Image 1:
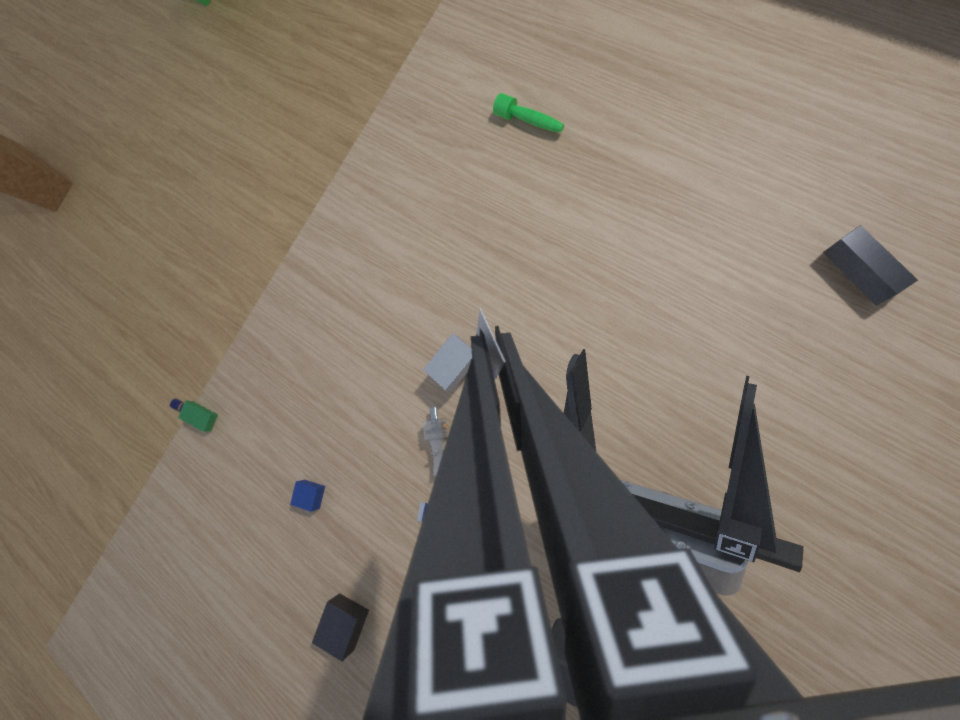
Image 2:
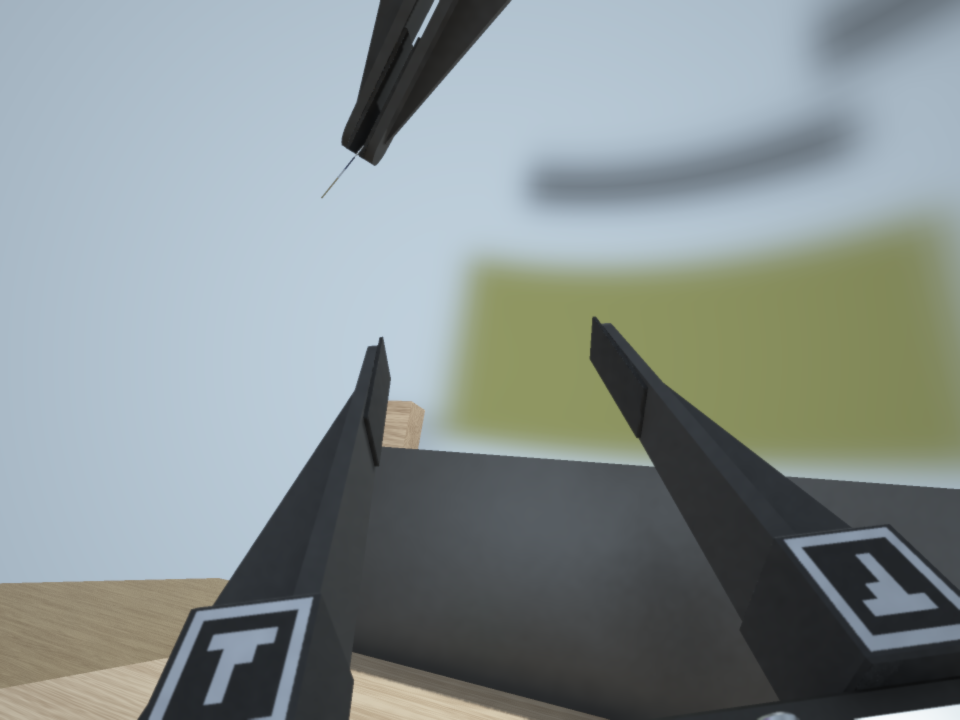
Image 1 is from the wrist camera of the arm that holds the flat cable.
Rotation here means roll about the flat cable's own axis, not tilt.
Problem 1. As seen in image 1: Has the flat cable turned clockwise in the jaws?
No

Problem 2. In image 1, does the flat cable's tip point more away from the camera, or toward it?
Away

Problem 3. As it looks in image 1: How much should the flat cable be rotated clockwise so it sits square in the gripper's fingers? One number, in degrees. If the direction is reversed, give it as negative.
+18
